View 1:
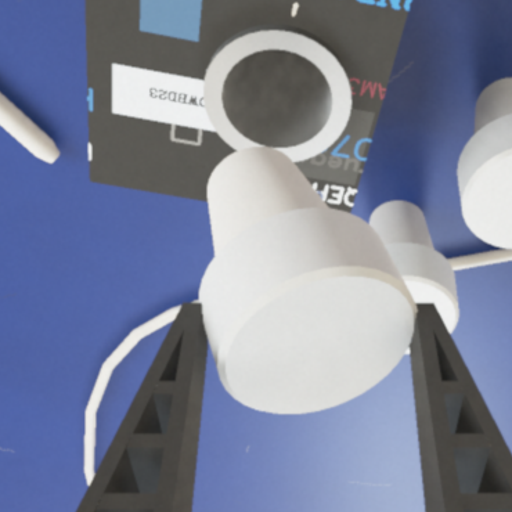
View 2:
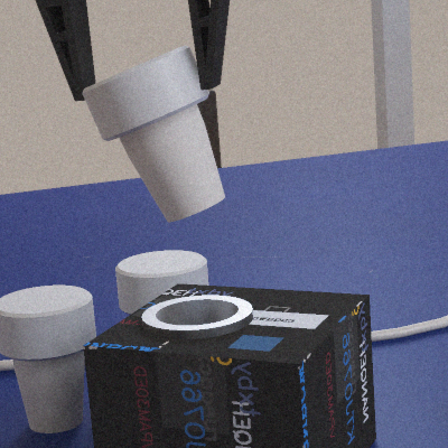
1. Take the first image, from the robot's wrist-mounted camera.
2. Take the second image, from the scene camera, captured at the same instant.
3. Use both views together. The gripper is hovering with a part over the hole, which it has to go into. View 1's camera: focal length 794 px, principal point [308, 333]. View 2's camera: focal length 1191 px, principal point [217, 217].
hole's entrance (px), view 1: [277, 101]
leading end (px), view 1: [253, 186]
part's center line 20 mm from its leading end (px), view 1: [282, 255]
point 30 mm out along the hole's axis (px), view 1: [265, 187]
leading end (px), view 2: [196, 209]
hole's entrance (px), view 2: [197, 311]
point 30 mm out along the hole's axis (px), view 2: [188, 209]
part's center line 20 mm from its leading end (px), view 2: [167, 143]
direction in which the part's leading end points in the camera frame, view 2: [0.39, 0.91, 0.14]
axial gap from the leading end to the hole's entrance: 30 mm
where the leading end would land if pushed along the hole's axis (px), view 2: [204, 312]
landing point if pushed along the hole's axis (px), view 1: [266, 99]

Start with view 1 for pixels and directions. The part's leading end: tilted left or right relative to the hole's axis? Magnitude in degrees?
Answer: 19° left

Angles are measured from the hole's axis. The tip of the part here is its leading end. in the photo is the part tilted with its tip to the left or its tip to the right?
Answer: left

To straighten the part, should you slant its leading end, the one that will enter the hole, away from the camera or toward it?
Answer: toward
